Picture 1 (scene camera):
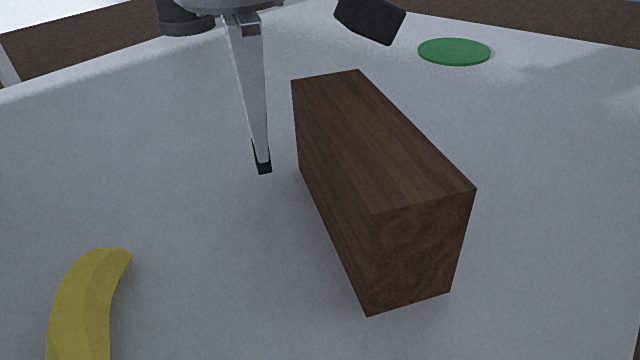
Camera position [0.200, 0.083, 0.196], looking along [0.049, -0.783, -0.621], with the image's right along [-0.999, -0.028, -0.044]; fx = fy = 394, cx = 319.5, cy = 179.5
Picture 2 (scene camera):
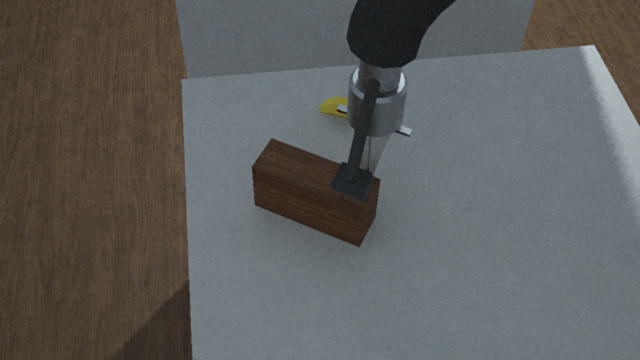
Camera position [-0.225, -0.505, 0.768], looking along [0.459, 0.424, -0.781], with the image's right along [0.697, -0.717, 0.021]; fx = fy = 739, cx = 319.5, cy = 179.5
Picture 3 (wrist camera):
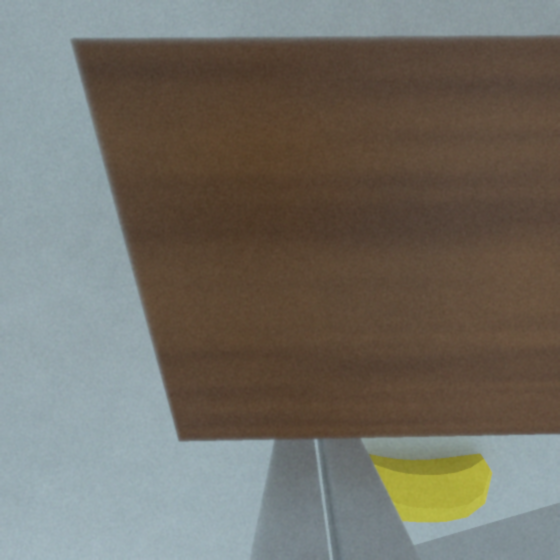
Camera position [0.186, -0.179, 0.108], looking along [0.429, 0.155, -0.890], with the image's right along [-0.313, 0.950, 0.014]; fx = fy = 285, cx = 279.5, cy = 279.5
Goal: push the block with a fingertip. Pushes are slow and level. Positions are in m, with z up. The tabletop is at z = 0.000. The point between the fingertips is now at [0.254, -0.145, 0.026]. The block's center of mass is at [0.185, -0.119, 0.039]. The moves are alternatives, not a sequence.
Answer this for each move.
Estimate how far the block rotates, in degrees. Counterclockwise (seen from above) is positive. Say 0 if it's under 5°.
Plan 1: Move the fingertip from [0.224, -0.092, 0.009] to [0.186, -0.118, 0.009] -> 0
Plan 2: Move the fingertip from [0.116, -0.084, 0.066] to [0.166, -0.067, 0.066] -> -17
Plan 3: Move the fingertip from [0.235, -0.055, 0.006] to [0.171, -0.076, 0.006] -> 21
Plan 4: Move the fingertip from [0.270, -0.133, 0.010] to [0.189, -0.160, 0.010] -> -28
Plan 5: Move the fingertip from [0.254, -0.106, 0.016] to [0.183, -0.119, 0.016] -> 0
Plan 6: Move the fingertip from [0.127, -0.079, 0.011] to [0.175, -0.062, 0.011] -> -26
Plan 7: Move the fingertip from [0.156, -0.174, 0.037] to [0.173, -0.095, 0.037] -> -7
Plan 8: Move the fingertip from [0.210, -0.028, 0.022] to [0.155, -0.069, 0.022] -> 27
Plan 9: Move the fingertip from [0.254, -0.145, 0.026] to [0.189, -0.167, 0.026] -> -28
